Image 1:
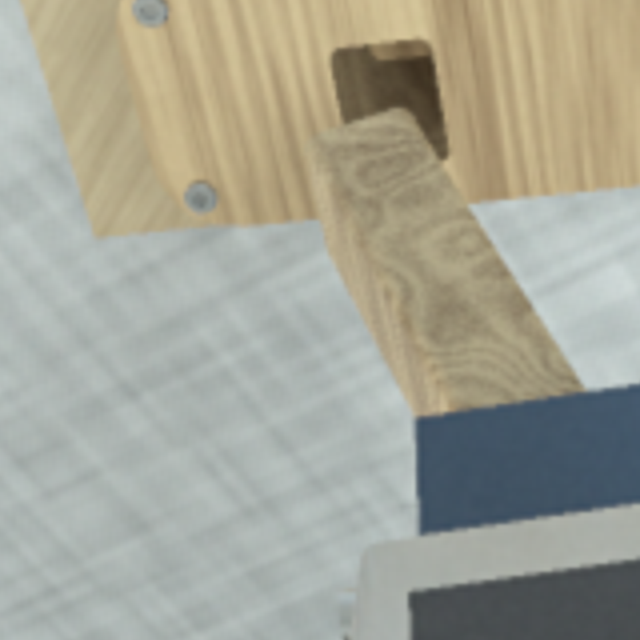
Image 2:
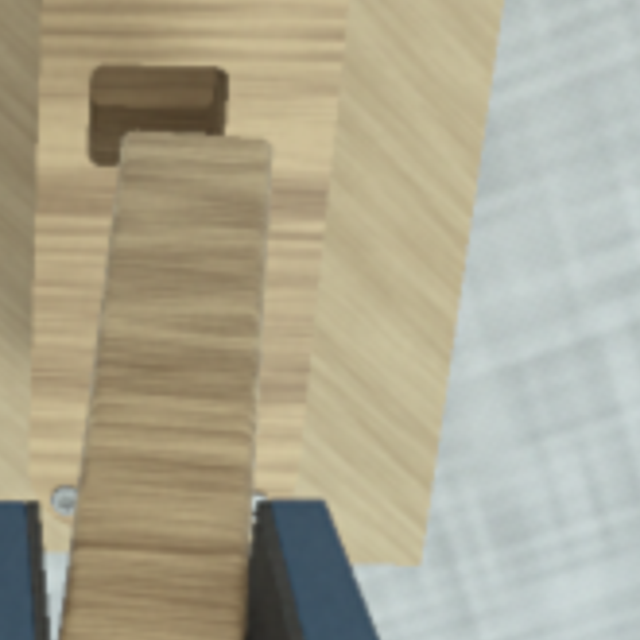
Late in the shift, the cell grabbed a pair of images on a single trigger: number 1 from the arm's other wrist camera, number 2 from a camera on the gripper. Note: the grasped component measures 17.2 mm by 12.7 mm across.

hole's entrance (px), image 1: (390, 106)
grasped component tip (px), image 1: (367, 183)
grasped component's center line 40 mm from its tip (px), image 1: (484, 384)
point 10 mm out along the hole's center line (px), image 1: (383, 148)
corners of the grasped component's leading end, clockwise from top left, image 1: (300, 137), (407, 102), (430, 227), (328, 261)
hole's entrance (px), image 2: (157, 117)
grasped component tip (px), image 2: (194, 177)
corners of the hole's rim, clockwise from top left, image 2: (90, 63), (230, 67), (222, 169), (86, 165)
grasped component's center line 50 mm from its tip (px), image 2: (164, 498)
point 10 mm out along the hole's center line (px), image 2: (158, 139)
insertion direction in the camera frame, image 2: [0.07, -0.51, 0.86]
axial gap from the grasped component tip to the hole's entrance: 24 mm
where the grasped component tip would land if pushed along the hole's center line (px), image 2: (188, 119)
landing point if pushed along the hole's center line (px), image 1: (386, 78)
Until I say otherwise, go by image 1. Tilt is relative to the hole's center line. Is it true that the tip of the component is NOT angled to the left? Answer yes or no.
no
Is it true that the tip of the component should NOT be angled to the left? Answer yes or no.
yes
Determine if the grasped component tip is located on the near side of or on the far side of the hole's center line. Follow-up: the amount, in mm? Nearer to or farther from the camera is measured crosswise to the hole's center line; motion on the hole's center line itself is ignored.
near side, 4 mm
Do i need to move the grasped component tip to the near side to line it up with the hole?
no
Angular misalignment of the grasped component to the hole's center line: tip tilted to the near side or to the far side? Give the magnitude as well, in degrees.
far side, 4 deg
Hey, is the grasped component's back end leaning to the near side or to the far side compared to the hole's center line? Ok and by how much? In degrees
near side, 4 deg
